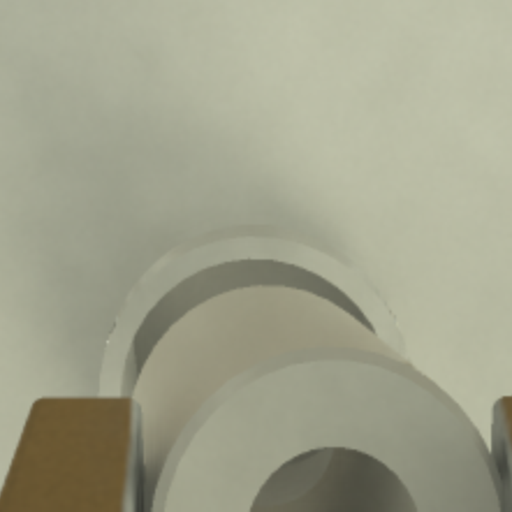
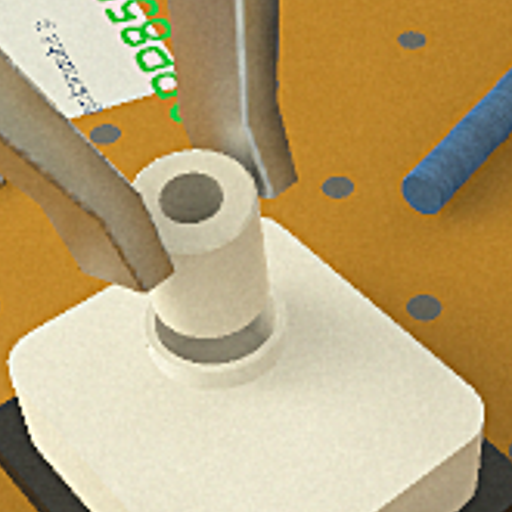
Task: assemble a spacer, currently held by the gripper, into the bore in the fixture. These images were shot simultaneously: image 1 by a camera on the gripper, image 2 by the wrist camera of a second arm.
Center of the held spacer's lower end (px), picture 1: [267, 432]
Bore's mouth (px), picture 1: [256, 399]
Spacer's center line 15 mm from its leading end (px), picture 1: [294, 477]
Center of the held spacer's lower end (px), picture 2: [210, 287]
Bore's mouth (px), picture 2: [215, 317]
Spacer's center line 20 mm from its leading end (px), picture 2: [198, 232]
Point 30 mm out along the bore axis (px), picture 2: [202, 220]
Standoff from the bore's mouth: 11 mm
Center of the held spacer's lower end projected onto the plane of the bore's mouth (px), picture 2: [214, 320]
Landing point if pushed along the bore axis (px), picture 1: [265, 394]
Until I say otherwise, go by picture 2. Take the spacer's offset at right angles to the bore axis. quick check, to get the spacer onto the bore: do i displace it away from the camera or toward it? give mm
away from the camera, 1 mm
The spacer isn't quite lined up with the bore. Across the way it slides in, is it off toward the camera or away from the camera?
toward
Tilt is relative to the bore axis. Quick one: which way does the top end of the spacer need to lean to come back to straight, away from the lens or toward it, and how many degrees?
Away from the lens, 9°
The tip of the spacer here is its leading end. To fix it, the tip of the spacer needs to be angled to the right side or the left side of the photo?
It needs to be angled to the left side.
